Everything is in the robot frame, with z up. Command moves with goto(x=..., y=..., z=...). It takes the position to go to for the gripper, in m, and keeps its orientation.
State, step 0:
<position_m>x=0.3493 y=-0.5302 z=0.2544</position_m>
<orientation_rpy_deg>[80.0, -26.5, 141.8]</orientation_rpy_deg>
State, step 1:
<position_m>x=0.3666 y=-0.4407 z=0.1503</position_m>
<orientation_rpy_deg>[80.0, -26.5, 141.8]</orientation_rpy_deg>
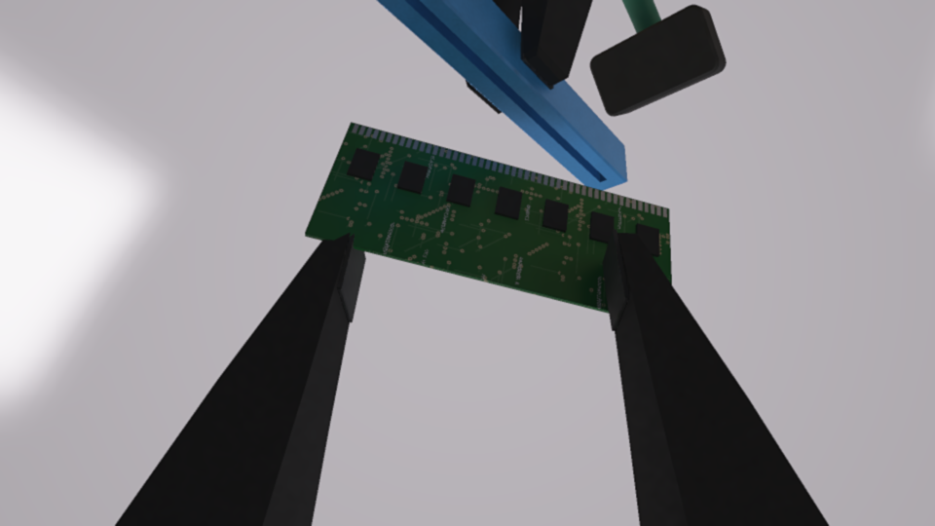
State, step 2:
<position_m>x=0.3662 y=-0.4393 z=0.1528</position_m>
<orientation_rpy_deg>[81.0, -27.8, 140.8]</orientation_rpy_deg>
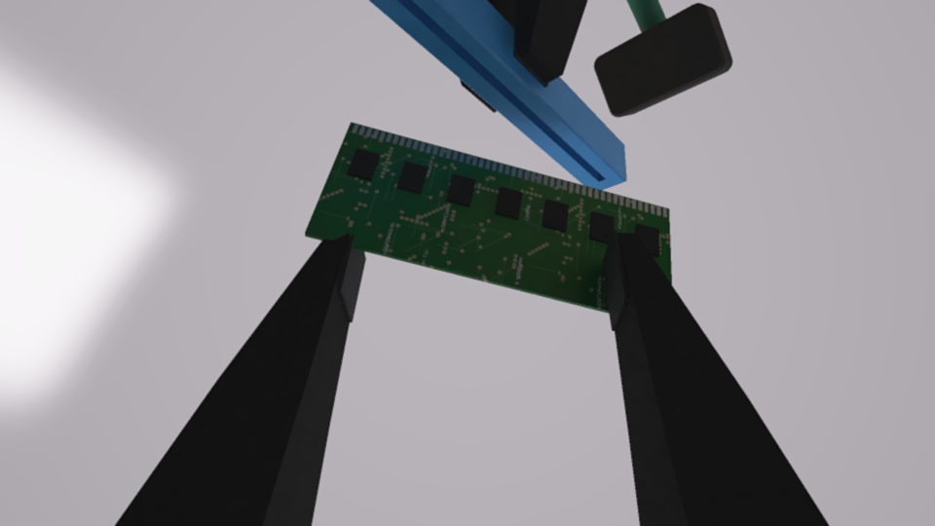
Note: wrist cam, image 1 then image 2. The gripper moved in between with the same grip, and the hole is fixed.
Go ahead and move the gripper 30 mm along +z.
goto(x=0.3662, y=-0.4393, z=0.1828)
